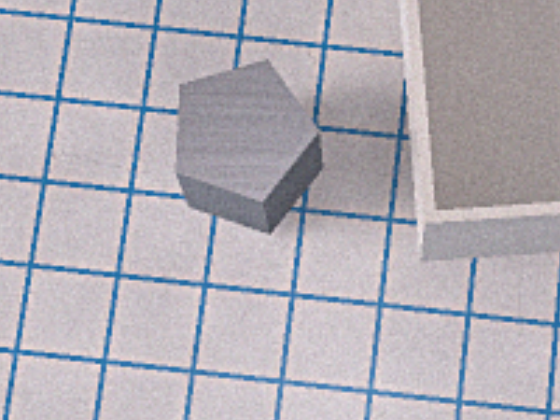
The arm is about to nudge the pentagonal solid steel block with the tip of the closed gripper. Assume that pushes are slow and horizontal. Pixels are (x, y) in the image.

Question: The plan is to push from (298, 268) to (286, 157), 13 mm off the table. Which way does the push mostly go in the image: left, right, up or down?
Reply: up

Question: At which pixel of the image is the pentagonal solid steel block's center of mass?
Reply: (245, 148)

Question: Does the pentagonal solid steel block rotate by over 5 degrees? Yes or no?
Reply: Yes
